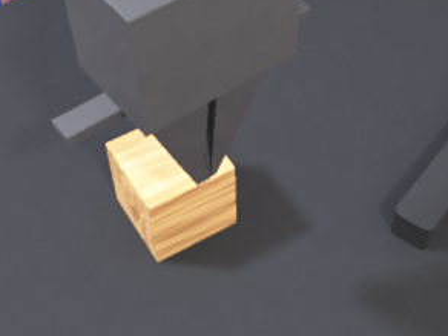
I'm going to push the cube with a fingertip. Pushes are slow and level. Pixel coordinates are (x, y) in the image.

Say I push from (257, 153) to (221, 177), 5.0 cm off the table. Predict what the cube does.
It slides, and turns clockwise by about 15° (seen from above).
